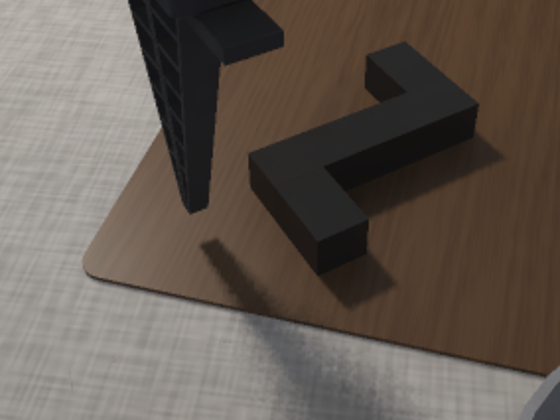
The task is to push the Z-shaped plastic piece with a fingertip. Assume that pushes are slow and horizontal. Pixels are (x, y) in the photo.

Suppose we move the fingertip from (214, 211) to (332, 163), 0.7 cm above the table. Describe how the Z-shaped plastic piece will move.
It slides along with almost no turn.
